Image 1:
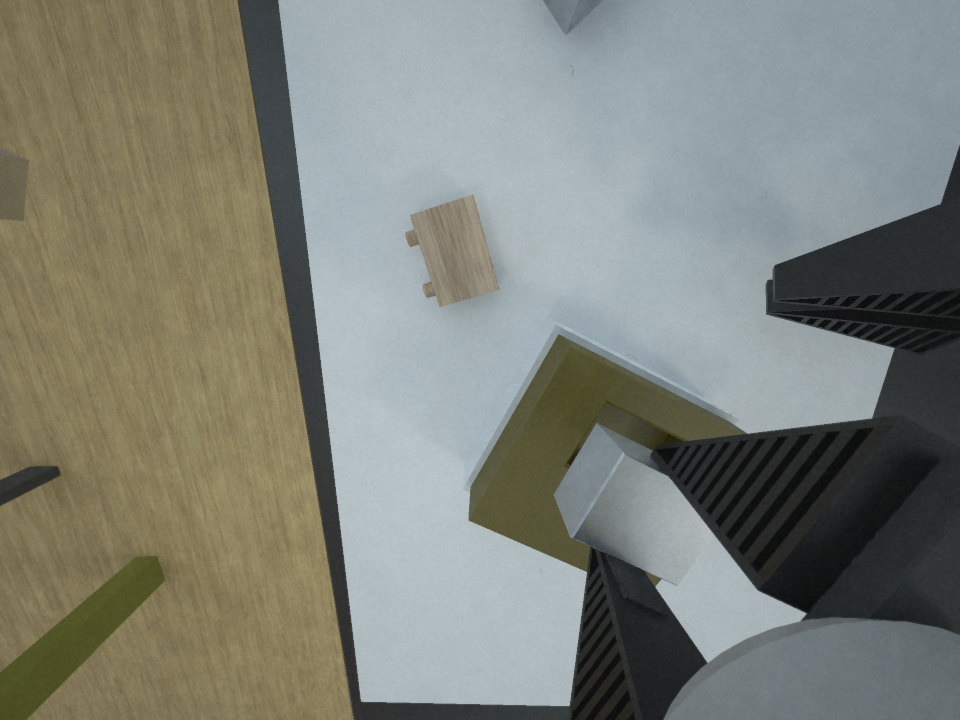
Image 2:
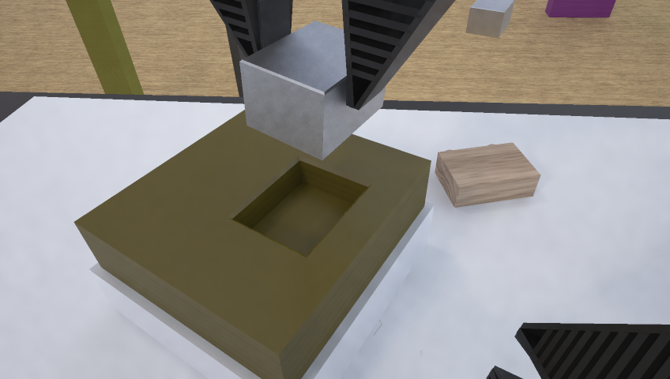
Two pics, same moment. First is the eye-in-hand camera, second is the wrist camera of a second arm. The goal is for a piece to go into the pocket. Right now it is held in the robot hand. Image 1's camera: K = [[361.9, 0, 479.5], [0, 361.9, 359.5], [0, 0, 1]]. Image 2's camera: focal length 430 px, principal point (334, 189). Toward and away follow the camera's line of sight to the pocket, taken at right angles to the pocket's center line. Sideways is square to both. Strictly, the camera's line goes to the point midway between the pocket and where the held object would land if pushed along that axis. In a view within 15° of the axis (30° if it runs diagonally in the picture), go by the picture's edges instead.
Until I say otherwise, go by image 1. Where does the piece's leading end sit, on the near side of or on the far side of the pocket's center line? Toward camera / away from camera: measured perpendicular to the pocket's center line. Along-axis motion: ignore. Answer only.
Near side
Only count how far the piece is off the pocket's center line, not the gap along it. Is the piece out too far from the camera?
No
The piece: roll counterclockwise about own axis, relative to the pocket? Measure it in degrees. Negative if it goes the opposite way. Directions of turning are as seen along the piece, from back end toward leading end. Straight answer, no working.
0
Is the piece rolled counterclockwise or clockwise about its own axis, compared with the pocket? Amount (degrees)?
0°
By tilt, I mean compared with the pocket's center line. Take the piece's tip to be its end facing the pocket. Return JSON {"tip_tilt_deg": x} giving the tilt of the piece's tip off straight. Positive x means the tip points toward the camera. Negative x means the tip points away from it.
{"tip_tilt_deg": -3}
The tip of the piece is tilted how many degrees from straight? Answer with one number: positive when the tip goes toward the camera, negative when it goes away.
-3°
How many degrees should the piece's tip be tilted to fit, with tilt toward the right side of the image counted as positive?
4°
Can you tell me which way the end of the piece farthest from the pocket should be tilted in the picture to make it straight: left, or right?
Left
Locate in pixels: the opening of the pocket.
(626, 454)
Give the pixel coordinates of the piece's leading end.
(620, 480)
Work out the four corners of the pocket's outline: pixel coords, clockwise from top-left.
(607, 404), (687, 443), (644, 501), (567, 465)
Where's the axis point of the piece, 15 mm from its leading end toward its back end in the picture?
(638, 504)
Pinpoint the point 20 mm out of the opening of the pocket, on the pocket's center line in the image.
(645, 480)
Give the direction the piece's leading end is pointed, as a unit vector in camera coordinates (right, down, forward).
[-0.02, -0.19, 0.98]
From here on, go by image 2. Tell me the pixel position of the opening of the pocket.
(302, 199)
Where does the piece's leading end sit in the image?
(317, 116)
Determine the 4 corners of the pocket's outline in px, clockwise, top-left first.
(231, 216), (299, 157), (368, 184), (305, 253)
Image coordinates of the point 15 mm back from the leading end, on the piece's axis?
(318, 79)
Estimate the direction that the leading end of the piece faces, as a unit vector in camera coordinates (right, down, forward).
[-0.05, 0.72, 0.69]
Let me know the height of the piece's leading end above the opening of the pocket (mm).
29 mm
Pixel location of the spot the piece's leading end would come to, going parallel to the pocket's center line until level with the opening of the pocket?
(321, 177)
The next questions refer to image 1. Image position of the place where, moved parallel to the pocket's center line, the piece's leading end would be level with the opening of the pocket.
(597, 443)
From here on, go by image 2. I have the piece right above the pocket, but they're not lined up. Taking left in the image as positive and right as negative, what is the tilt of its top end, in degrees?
-4°
